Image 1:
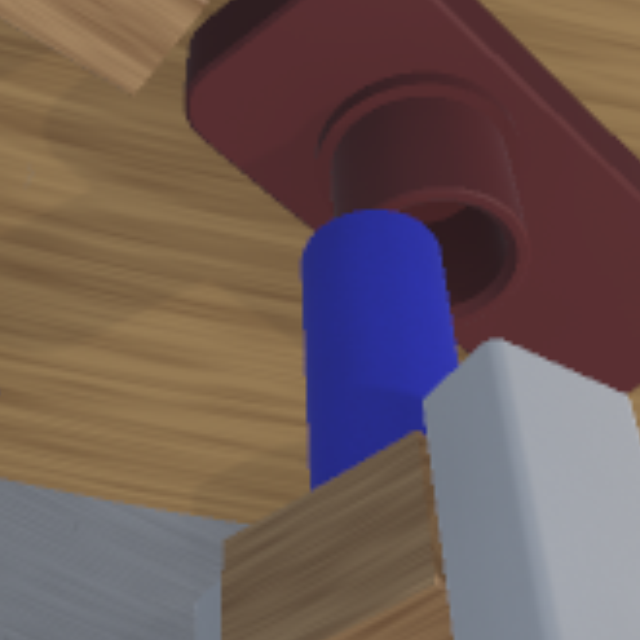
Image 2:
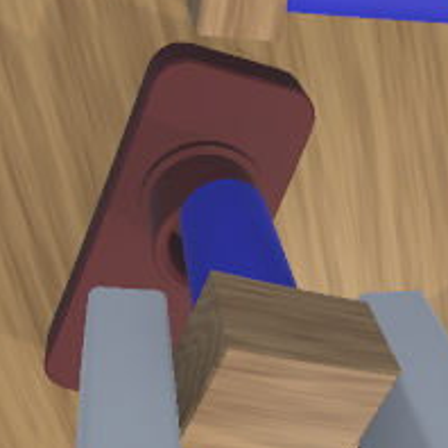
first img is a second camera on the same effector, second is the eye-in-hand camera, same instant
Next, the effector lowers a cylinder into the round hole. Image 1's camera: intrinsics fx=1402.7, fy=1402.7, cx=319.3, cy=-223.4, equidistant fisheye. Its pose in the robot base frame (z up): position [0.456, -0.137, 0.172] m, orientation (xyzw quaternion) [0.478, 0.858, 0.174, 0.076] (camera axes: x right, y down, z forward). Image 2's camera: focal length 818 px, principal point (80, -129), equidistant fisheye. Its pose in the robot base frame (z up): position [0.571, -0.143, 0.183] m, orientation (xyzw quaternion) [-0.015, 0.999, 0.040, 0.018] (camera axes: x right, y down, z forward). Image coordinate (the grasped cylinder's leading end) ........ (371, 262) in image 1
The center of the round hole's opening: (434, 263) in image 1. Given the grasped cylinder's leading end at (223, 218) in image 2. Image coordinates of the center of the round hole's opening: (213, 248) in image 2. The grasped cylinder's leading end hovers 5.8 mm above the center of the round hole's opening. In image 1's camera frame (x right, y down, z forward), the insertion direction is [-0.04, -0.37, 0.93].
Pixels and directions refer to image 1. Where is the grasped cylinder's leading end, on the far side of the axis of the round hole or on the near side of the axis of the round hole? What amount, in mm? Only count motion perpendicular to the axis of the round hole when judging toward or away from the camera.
Near side, 6.9 mm
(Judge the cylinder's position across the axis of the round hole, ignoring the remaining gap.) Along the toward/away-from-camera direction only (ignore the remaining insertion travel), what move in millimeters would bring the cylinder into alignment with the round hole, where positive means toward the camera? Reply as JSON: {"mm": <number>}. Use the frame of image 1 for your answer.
{"mm": -6.9}
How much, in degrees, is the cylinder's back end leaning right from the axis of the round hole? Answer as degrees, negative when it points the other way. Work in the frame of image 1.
0.0
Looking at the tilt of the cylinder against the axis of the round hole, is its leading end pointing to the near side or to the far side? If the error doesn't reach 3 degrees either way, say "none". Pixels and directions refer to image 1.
none
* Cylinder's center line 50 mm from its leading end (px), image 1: (405, 598)
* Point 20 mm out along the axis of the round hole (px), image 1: (452, 375)
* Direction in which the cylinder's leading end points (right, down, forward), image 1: [-0.04, -0.37, 0.93]
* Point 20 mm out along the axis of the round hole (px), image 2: (225, 303)
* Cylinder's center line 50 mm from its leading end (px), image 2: (266, 383)
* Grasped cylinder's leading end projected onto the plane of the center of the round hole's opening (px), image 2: (219, 204)
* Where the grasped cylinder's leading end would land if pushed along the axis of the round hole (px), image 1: (368, 232)
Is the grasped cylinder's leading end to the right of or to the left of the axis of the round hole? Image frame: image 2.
Right
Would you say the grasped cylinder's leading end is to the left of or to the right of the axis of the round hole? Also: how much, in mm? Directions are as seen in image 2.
Right, 3.3 mm
